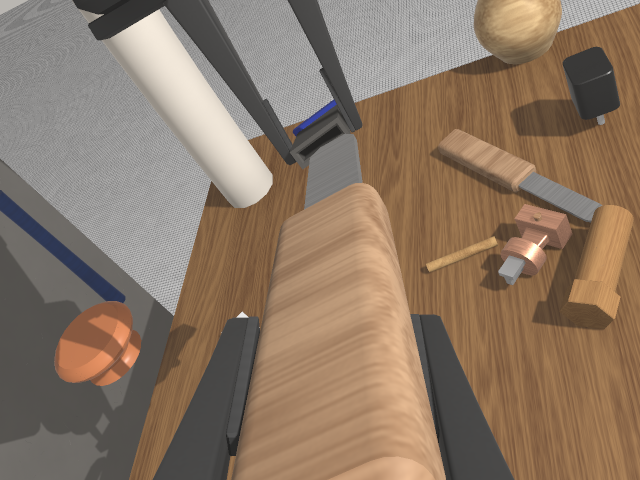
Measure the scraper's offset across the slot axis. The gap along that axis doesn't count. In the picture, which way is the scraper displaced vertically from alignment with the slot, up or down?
Up
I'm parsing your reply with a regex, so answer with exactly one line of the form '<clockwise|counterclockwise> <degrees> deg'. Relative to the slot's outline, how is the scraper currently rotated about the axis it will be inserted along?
clockwise 6.7 deg
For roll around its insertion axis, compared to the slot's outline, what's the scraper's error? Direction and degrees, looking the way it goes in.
Clockwise 6.7°
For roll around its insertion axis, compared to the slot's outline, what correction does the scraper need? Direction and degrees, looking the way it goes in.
Counterclockwise 6.7°
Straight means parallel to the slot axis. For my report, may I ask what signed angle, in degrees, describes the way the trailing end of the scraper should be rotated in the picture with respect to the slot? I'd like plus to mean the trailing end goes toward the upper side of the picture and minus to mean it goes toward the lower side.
+5.1°
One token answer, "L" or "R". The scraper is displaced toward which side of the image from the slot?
R
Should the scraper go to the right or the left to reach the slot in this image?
The left
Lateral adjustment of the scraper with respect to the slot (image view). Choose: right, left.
Left
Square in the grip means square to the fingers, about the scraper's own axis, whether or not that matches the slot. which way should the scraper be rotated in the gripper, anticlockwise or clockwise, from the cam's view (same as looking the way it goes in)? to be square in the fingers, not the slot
clockwise
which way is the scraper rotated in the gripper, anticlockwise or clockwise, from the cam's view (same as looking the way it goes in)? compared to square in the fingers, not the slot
anticlockwise
